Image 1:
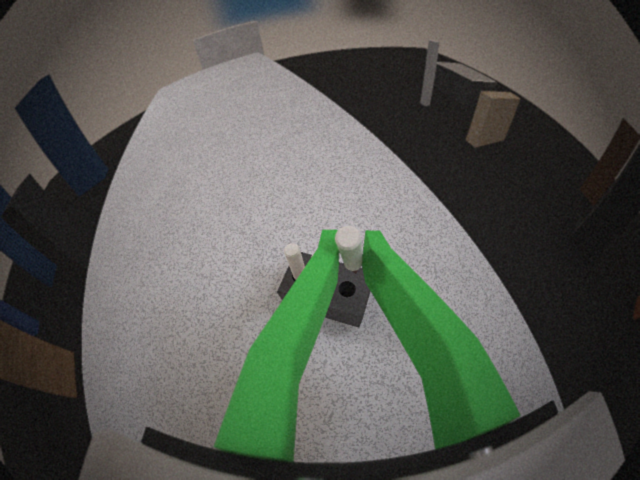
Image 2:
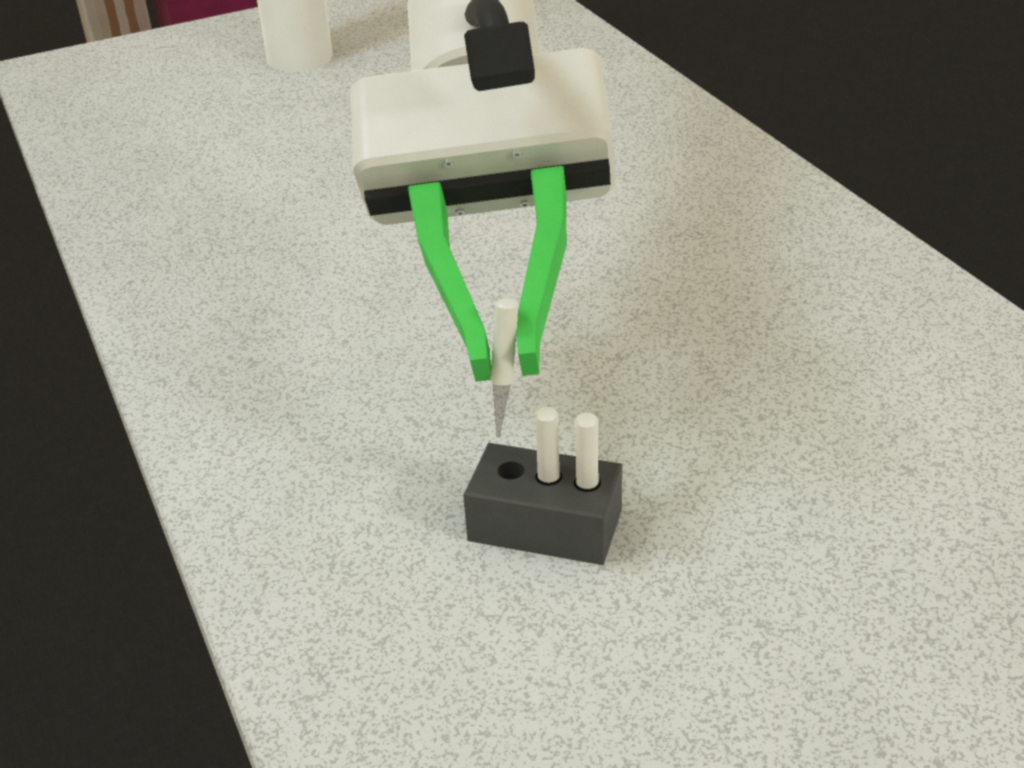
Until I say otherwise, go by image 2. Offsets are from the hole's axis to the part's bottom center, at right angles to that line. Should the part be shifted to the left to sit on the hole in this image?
No
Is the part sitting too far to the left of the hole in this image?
Yes
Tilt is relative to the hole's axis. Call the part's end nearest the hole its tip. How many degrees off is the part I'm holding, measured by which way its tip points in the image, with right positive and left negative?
-7°
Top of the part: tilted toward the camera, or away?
Away
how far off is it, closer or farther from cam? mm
closer, 2.5 mm
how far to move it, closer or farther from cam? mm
farther, 2.5 mm
